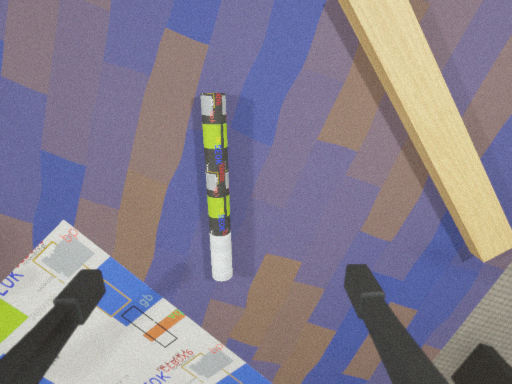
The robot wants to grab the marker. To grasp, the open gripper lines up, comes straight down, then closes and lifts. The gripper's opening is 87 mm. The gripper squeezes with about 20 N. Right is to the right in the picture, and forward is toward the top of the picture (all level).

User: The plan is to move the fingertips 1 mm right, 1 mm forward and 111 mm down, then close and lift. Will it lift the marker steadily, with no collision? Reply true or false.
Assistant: true

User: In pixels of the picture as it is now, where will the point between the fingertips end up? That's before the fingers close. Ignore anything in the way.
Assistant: (238, 178)

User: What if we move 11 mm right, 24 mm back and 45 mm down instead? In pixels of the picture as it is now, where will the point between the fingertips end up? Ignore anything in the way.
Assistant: (253, 262)

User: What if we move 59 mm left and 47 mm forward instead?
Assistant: (24, 152)

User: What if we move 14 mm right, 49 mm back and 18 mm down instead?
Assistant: (261, 338)

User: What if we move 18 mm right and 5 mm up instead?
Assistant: (275, 287)

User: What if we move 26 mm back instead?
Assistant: (227, 333)

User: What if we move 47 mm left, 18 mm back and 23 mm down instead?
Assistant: (127, 280)

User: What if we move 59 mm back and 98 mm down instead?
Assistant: (238, 260)
